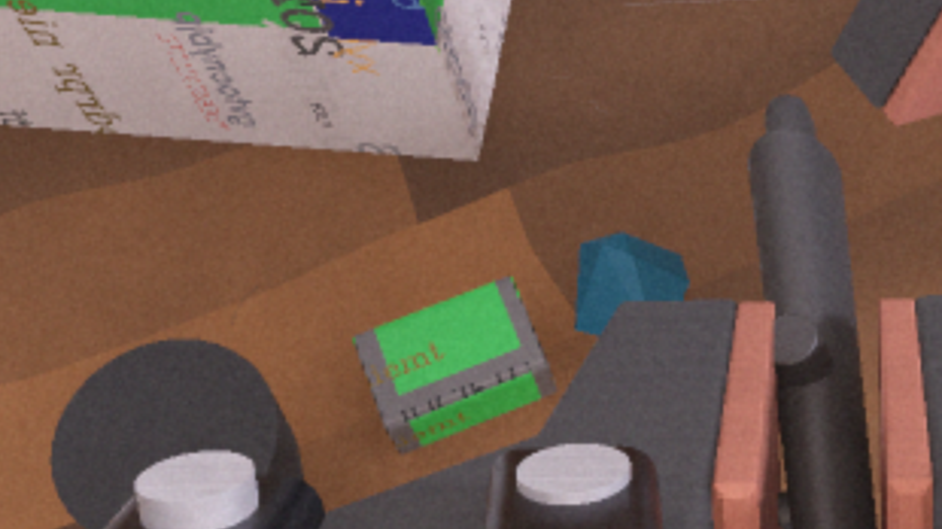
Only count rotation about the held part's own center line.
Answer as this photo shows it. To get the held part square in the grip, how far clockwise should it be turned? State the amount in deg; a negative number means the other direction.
+13

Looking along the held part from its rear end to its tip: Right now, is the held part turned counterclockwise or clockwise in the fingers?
Counterclockwise

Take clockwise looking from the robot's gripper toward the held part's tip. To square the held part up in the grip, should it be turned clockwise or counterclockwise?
Clockwise
